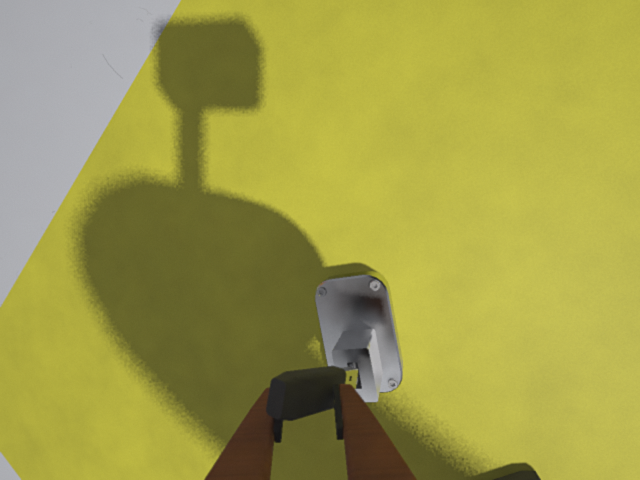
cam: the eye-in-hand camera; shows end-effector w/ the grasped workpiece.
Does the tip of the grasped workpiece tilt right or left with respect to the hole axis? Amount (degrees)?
Right, 26°

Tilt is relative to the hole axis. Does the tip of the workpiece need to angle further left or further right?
Further left

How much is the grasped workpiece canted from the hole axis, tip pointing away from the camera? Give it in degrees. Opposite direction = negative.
13

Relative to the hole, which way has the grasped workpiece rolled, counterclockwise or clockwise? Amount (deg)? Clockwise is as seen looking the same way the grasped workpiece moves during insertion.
Clockwise, 12°

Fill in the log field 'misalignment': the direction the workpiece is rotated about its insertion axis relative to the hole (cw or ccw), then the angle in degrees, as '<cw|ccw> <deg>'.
cw 12
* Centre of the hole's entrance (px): [354, 375]
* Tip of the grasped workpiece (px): [352, 382]
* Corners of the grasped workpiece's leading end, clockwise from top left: [349, 366], [358, 368], [354, 398], [345, 395]
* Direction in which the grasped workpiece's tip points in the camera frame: [0.59, 0.23, 0.77]
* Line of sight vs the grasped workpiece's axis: 32°
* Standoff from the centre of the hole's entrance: 5.3 mm
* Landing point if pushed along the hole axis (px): [354, 375]
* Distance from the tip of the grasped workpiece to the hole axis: 0.1 mm
